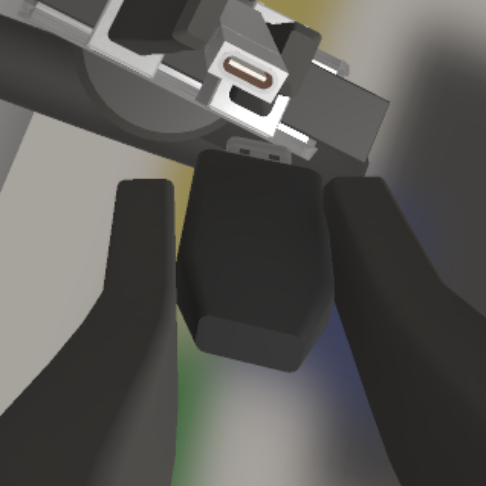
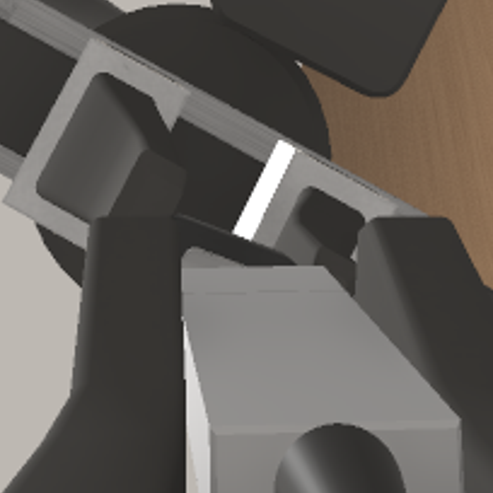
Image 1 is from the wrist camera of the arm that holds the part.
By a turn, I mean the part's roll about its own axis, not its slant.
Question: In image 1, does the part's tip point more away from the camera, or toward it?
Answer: Away
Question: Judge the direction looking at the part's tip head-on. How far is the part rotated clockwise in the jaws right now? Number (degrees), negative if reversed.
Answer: -8
